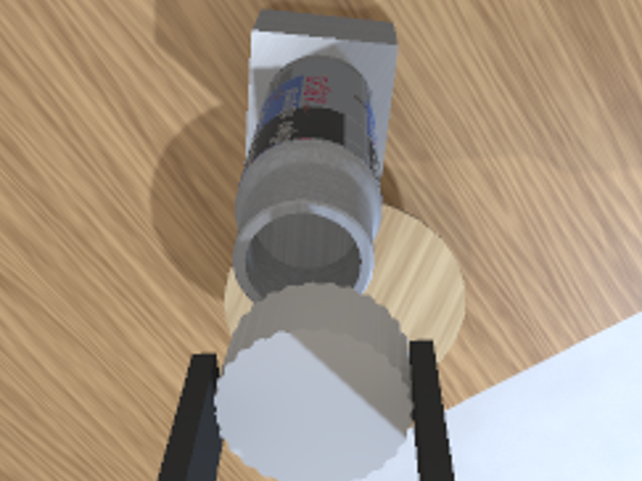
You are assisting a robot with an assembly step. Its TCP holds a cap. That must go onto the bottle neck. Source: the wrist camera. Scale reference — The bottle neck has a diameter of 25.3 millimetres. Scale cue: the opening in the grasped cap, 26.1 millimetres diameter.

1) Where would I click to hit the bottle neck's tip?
(303, 264)
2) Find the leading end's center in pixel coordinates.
(320, 360)
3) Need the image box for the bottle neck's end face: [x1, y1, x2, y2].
[235, 204, 371, 320]
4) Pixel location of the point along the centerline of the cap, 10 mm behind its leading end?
(314, 399)
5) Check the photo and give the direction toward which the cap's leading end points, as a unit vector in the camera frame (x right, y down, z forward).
[0.00, -0.37, 0.93]
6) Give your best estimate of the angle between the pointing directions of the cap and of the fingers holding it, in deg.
4.1
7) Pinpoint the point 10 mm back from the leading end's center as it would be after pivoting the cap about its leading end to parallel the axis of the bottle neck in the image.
(318, 401)
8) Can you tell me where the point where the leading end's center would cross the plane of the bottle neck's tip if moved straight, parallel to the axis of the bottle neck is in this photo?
(322, 321)
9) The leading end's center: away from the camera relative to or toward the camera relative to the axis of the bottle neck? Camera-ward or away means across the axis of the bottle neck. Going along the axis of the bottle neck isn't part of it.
Away
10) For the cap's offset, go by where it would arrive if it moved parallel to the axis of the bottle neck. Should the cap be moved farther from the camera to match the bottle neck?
No
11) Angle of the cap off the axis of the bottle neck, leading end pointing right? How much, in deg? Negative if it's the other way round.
3.1
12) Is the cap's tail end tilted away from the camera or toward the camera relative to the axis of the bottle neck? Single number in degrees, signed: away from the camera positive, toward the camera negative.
-1.0
